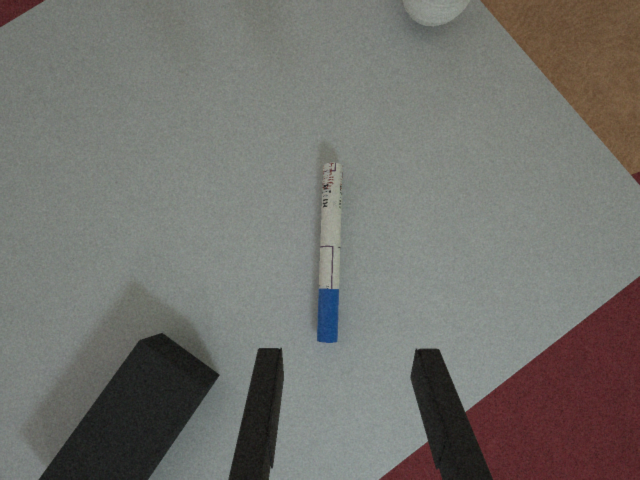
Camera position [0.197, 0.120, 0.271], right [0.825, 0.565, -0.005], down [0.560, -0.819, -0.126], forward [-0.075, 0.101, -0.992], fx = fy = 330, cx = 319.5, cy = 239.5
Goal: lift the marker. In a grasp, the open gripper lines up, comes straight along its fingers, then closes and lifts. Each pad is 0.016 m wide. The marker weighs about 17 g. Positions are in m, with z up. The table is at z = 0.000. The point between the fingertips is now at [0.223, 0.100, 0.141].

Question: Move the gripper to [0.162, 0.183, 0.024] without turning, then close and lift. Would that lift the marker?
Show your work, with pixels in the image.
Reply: Open fingertips: [298, 187] and [362, 187]
Their height above the table: 0.024 m
Way in: clear.
Between the pads: nothing. They close 0.005 m short of it.
Answer: No.

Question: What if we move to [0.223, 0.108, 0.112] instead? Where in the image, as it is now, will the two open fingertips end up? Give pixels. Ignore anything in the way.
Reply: [299, 334] and [404, 334]

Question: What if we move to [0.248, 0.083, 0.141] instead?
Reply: [311, 442] and [445, 443]

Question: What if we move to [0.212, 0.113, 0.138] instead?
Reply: [280, 318] and [405, 318]

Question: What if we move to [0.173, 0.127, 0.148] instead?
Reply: [213, 228] and [343, 228]
